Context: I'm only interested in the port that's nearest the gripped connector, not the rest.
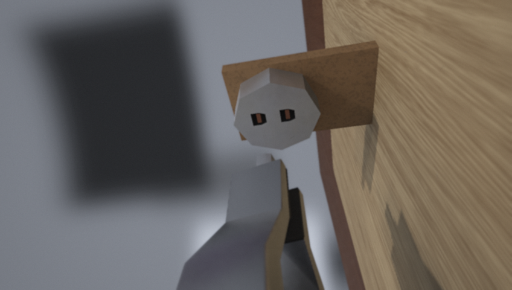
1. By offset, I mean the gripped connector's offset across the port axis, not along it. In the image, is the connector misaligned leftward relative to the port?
No

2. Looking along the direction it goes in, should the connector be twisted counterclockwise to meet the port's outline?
No.

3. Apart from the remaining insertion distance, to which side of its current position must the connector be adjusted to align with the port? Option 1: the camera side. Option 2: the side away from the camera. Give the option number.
1
